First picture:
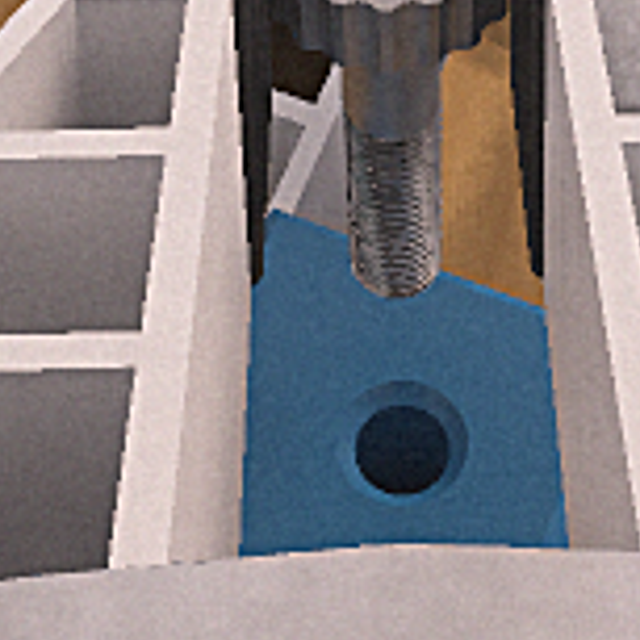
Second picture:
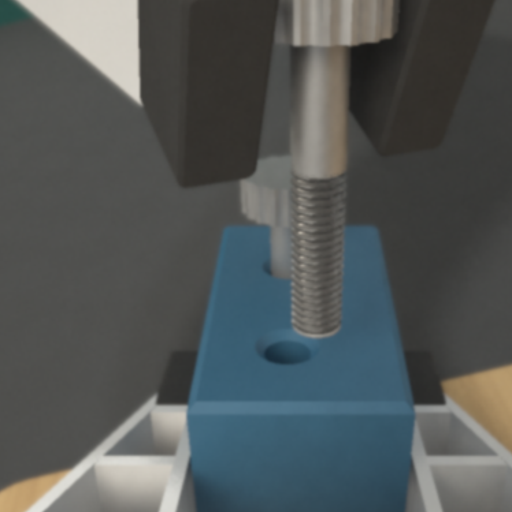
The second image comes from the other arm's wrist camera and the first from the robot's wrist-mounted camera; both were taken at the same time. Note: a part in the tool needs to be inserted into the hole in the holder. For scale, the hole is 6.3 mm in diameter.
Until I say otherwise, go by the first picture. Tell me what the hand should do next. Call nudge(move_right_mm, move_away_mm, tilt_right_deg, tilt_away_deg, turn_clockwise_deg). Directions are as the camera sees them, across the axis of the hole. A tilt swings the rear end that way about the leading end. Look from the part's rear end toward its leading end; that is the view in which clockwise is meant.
nudge(0.1, -8.8, 0, 0, 0)

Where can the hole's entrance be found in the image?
(401, 442)

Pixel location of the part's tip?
(396, 260)

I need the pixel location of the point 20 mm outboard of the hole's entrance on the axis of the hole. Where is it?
(398, 295)

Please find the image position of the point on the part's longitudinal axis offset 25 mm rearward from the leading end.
(390, 43)

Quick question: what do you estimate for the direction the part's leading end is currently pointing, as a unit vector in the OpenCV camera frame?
[0.02, 0.65, 0.76]

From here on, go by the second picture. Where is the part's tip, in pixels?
(316, 325)

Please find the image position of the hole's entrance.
(287, 346)

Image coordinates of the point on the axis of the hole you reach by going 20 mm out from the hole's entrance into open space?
(285, 205)

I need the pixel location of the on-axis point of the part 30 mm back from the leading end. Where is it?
(320, 62)

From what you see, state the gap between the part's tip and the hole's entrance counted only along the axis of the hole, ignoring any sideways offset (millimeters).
8.2 mm

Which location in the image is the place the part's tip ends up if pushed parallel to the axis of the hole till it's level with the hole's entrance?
(315, 381)

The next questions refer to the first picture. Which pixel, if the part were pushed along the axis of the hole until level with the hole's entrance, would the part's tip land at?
(397, 319)
